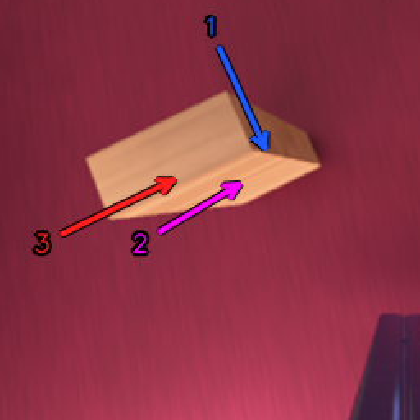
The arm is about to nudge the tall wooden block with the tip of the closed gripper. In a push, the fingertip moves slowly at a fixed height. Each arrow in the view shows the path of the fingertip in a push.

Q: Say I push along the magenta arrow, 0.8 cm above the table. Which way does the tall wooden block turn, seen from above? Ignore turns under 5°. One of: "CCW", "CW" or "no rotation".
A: no rotation

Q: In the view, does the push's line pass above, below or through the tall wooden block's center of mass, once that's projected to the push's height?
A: Through it

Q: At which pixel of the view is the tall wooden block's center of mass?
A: (236, 162)

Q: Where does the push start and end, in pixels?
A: From (160, 231) to (238, 184)
